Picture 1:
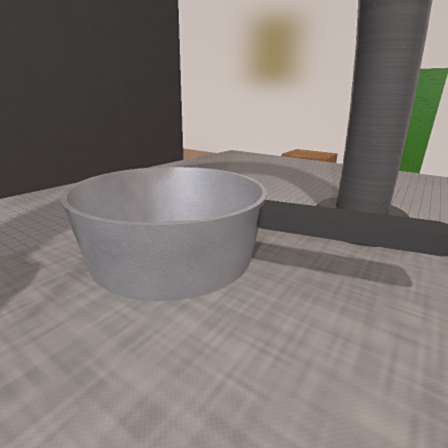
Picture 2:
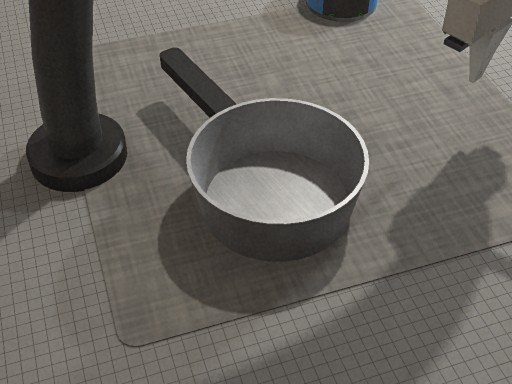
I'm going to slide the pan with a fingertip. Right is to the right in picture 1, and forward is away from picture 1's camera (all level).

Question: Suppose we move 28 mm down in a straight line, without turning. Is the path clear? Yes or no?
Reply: Yes
